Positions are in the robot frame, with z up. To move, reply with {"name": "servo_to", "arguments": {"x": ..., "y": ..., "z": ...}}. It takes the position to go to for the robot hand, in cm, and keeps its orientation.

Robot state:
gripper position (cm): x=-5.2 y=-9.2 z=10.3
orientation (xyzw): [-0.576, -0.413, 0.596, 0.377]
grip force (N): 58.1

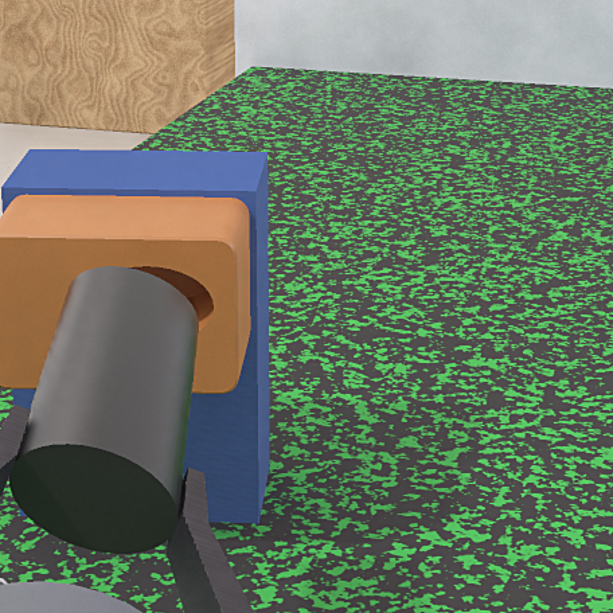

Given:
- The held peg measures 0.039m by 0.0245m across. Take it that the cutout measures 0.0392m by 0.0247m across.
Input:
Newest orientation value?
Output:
[-0.576, -0.413, 0.596, 0.377]
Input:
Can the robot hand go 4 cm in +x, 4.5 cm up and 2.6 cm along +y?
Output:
{"name": "servo_to", "arguments": {"x": -1.2, "y": -6.6, "z": 14.8}}
